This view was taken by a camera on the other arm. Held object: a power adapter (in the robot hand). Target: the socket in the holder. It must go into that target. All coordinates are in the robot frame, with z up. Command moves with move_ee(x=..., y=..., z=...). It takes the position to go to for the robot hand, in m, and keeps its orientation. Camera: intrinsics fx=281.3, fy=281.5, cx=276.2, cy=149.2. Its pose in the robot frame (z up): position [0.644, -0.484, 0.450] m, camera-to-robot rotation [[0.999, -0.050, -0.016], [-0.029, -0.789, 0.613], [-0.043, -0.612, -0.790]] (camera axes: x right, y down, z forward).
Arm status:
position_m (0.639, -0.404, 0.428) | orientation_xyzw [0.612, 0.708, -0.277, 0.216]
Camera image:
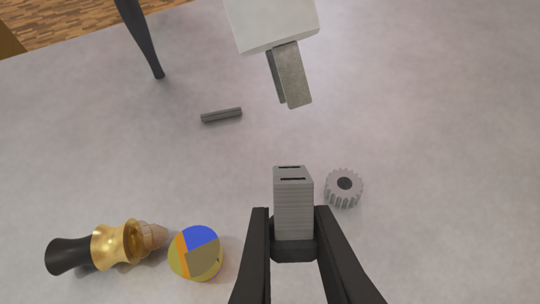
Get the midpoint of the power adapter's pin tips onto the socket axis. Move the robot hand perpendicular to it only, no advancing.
move_ee(x=0.638, y=-0.403, z=0.427)
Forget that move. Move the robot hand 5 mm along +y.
move_ee(x=0.639, y=-0.399, z=0.428)
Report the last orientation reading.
[0.612, 0.708, -0.277, 0.216]
